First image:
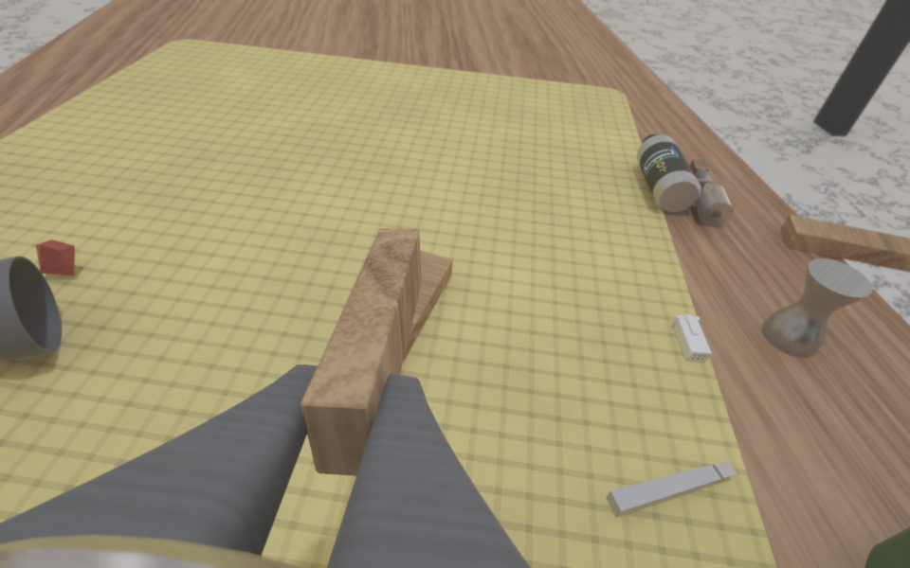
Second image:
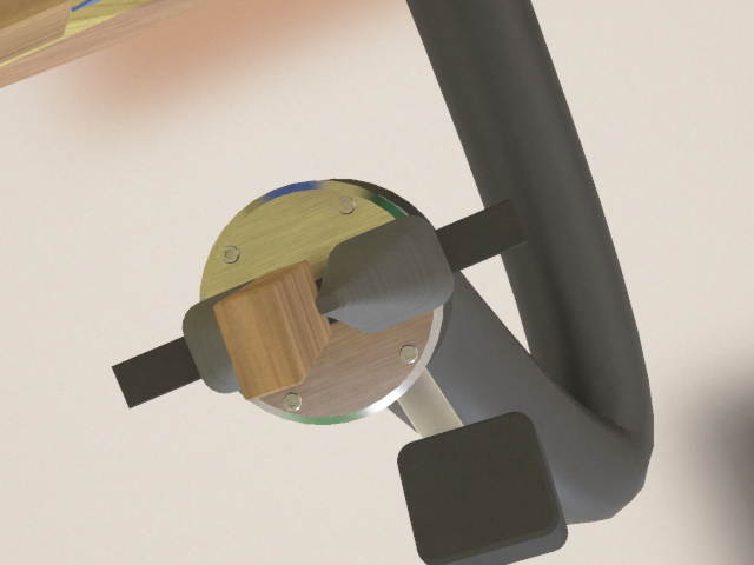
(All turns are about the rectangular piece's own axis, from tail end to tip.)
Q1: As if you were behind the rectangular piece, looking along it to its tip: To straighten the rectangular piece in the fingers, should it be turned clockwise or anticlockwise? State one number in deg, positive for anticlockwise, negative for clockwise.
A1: -4.5

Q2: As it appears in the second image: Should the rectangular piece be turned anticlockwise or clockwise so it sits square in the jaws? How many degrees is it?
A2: 4.5 degrees anticlockwise

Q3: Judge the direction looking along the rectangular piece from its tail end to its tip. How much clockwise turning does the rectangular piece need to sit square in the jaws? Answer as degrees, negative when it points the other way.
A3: 4.5

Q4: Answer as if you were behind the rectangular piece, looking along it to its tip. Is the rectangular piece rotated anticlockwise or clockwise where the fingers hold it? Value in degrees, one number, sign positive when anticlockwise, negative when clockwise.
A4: 4.5
